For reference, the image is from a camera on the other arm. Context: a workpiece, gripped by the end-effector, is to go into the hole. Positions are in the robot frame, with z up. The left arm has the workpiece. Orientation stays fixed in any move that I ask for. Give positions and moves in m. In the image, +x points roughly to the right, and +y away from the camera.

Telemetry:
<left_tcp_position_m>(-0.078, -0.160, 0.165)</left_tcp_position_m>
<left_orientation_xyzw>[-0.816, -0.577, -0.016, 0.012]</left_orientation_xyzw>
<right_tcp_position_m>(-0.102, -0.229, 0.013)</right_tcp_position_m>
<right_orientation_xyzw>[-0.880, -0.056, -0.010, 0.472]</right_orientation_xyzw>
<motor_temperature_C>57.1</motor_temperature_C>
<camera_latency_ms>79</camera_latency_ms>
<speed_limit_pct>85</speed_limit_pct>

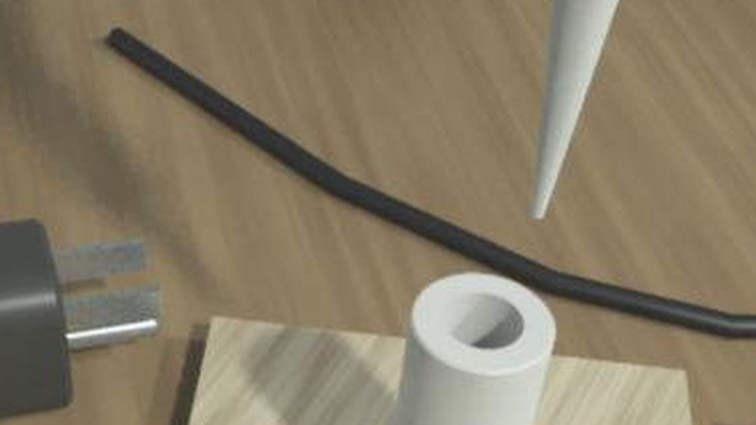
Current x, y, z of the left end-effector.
(-0.078, -0.160, 0.165)
